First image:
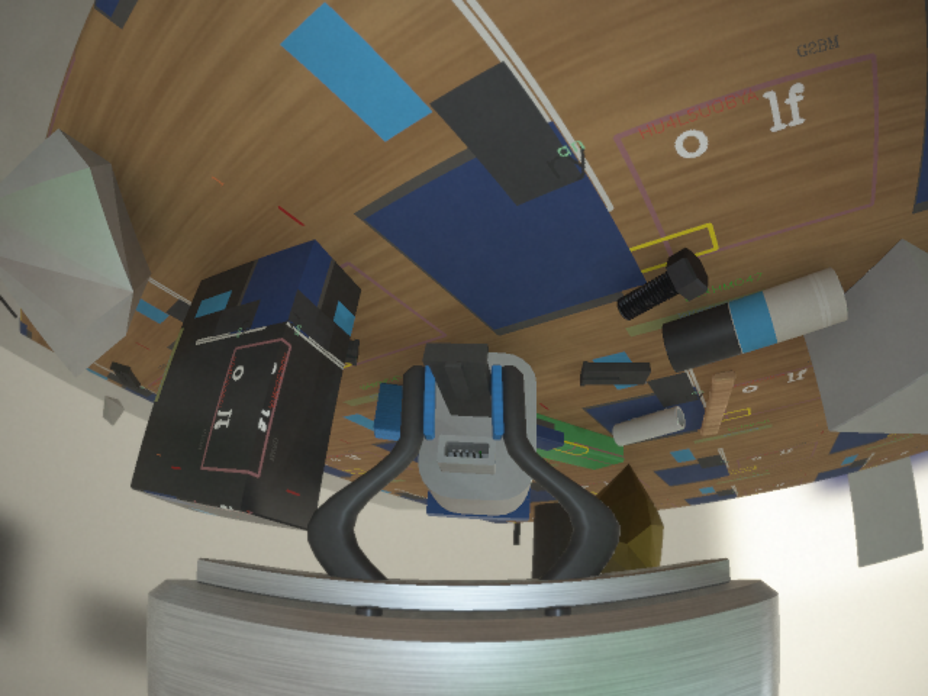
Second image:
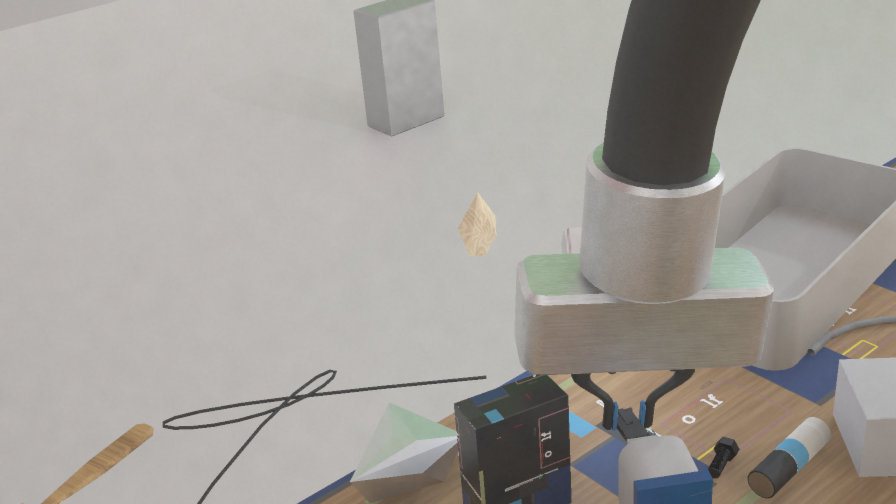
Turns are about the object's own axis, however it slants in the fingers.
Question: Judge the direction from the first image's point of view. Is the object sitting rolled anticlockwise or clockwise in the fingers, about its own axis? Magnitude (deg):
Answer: 8.0° clockwise
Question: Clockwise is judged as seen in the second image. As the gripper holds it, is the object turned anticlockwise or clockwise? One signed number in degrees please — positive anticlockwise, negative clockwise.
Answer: +8.0
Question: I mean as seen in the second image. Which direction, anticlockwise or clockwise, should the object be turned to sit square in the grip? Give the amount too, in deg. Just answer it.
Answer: 8.0° clockwise
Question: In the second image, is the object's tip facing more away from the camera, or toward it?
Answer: toward
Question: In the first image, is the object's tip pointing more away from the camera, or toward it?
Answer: away
